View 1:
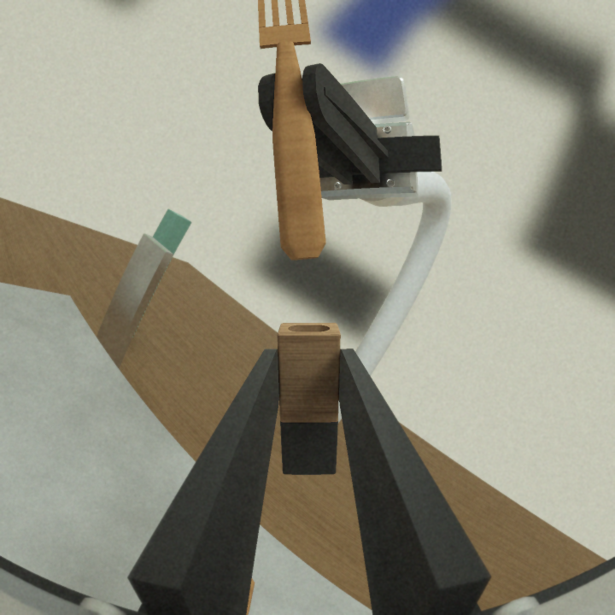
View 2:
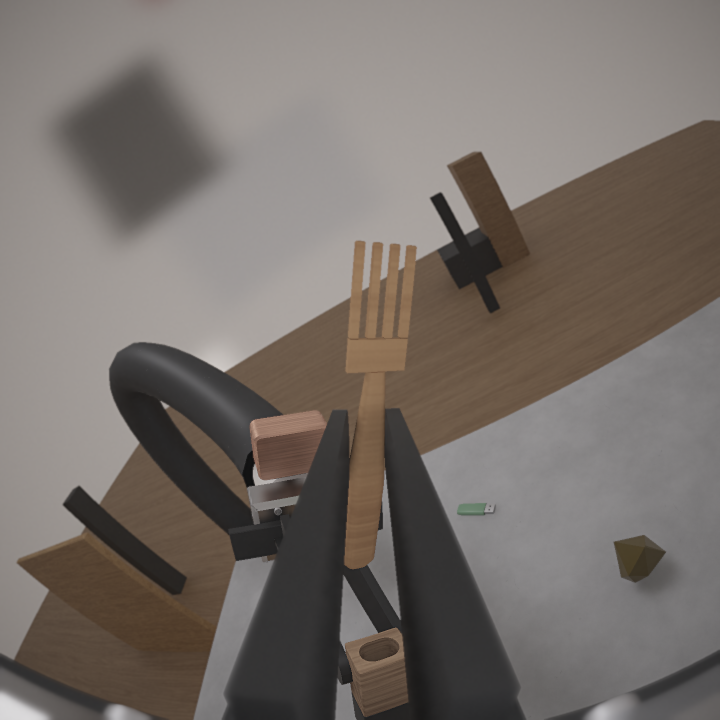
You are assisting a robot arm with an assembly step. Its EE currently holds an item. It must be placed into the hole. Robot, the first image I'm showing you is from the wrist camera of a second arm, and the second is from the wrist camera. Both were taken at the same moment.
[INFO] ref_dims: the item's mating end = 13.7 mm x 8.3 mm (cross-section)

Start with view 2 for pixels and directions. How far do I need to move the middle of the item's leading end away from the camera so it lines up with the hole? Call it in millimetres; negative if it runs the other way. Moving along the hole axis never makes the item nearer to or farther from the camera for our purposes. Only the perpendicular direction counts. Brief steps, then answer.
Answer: View 2: leading end at (356, 564), hole at (379, 649)
View 1: leading end at (304, 258), hole at (308, 328)
Let g be the gap along the axis, d the offset away from view 2's camera, and s the offset to the right in view 2
s ≈ -6.4 mm
In view 2 it looks 35.1 mm out along the axis: 0.62 g + 0.78 d + 0.02 s = 35.1
In view 1 it looks 20.9 mm out along the axis: 0.97 g - 0.24 d + 0.08 s = 20.9
Solving: g = 27.8 mm, d = 23.1 mm
So: -23.1

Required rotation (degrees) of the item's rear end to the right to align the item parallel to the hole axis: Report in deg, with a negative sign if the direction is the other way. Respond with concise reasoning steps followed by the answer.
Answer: Leading end at (356, 564)
50 mm back along its center line: (367, 458)
If it were straight, that would be at (347, 450)
The difference has a component of 19.2 px to the right
At about 2.98 px/mm, that's 19.2 / 2.98 = 6.4 mm
Its rear end leans asin(6.4 / 50) = 7° that way, so its leading end points to the left
So: -7

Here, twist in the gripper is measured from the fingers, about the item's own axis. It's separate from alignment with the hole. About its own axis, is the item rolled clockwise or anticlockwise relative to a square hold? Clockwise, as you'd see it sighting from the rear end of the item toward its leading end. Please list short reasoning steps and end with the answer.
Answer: Across its leading end, its midline runs from (346, 566) to (366, 561)
Square in the fingers, that would run from (346, 563) to (366, 564)
So it's rolled about 21° anticlockwise
So: anticlockwise

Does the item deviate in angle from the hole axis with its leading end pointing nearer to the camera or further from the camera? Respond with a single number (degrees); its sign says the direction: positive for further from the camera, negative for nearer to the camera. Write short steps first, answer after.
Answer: If it were straight, the item would be seen about 51° from end-on
It's seen about 44° from end-on
Its rear end leans 51 - 44 = 7° nearer to the camera, so its leading end points further from the camera
So: 7

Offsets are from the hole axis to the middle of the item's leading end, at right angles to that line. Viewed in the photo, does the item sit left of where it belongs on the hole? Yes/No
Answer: Yes

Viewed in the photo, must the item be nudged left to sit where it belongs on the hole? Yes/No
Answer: No
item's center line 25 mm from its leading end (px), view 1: (297, 179)
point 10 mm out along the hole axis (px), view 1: (308, 302)
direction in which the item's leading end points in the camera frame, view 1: [0.09, 1.00, 0.04]
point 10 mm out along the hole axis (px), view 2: (378, 633)
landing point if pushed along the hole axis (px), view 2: (360, 611)
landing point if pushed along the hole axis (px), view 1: (305, 347)

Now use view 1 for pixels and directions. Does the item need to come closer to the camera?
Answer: No.
